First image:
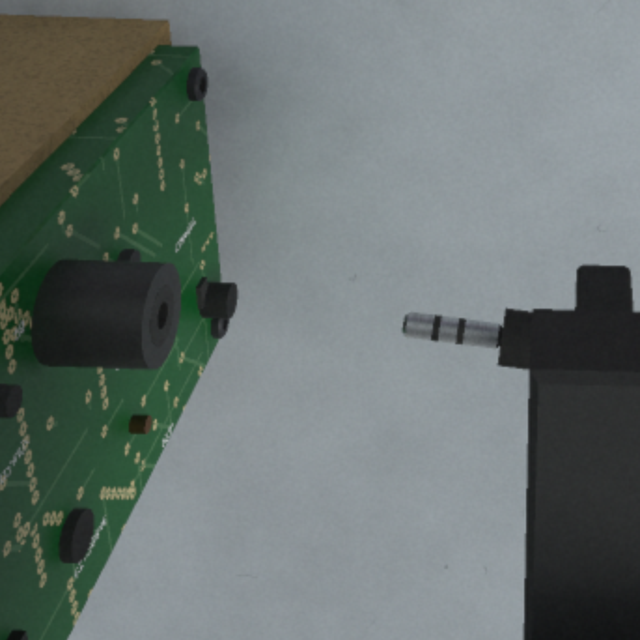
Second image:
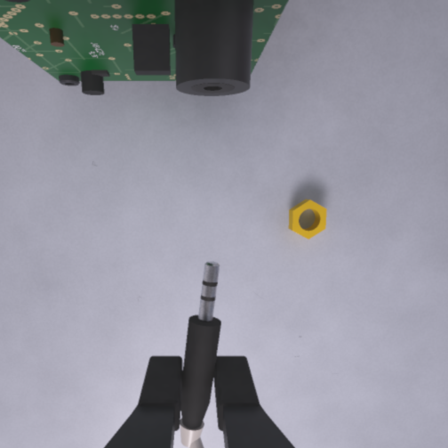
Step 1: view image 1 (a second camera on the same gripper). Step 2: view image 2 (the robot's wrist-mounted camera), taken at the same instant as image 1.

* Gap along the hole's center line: 3.5 cm
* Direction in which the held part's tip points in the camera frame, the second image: [0.11, -0.94, -0.33]
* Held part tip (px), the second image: (212,262)
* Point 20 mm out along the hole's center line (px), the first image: (302,320)
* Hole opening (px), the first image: (162,315)
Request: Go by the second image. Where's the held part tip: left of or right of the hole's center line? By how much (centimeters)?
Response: 0.0 cm
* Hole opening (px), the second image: (212,88)
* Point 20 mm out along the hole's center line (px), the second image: (211,194)
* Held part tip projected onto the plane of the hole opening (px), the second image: (215,87)
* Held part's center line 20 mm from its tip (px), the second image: (202,343)
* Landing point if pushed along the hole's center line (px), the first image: (160,315)
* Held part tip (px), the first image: (403,323)
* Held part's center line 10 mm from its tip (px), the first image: (473,333)
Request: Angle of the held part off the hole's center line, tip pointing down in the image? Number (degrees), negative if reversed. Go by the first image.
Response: -5
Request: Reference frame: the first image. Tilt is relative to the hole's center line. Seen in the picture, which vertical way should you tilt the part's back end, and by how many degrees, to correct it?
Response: Up, 5°
